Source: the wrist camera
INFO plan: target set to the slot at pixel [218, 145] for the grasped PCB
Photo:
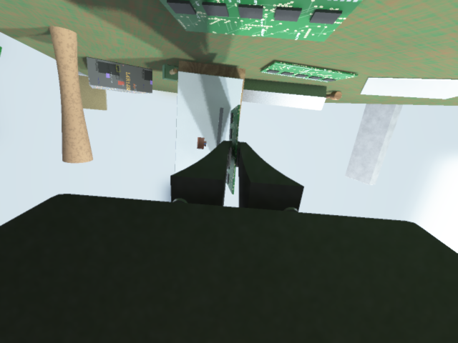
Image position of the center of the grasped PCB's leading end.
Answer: [229, 147]

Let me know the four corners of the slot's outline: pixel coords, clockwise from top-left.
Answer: [220, 107], [223, 107], [216, 178], [213, 178]

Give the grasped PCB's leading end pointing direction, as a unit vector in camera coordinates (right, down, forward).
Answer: [-0.13, -0.18, 0.97]

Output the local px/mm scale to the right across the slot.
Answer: 1.0

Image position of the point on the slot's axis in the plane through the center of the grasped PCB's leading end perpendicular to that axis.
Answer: [218, 146]

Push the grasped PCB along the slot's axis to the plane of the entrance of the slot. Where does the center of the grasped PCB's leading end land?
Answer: [228, 146]

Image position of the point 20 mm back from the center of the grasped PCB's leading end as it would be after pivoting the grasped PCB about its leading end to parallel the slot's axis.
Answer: [229, 152]

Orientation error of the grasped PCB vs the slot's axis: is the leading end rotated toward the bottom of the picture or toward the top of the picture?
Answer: down

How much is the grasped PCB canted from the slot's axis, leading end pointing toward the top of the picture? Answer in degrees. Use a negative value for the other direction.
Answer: -7

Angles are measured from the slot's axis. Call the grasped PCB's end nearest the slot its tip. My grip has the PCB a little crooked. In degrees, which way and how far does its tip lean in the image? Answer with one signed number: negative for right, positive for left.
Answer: 6°

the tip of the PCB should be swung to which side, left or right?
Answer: right

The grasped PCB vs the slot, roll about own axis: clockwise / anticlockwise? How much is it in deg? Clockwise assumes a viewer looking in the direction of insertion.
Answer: anticlockwise, 2°
